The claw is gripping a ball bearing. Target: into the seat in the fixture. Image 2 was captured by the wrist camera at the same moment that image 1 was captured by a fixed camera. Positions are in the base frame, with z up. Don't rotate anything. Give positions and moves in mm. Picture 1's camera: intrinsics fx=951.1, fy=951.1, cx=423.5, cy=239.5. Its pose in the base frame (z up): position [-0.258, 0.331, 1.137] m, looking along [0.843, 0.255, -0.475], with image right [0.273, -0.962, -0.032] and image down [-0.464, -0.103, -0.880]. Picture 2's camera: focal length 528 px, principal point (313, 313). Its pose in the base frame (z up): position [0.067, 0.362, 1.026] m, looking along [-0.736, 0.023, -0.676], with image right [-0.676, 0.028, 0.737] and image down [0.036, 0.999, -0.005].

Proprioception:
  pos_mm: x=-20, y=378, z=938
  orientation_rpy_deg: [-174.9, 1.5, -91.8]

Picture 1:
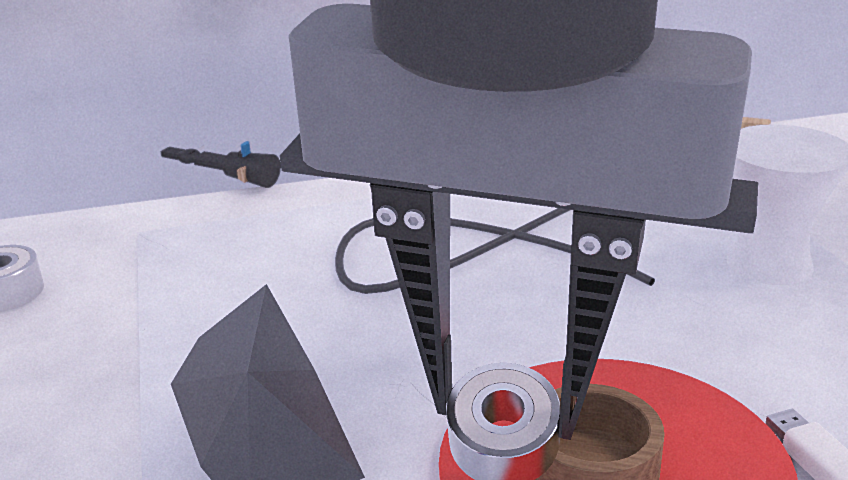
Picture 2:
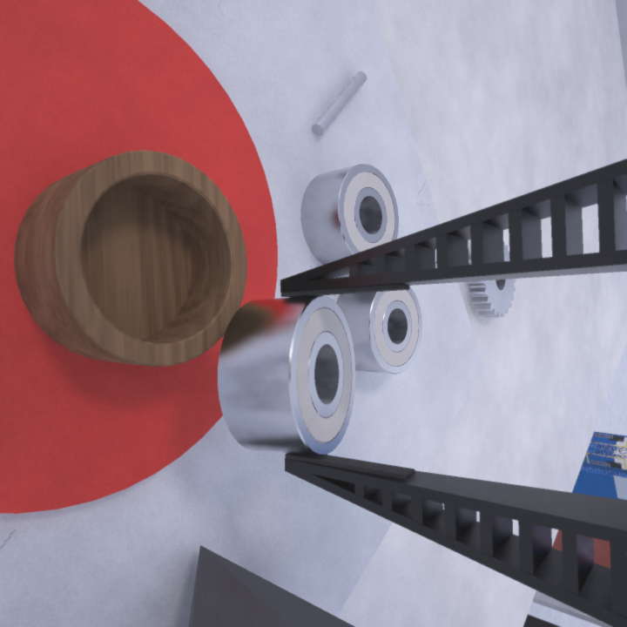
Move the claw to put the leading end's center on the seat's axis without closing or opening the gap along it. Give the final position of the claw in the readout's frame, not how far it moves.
x=1, y=351, z=938
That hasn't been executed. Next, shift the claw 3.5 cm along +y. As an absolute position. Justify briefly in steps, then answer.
Now at x=-20, y=378, z=938
Move by x=0, y=35, z=0
x: -20 + 0 = -20
y: 378 + 35 = 413
z: 938 + 0 = 938
Answer: x=-20, y=413, z=938
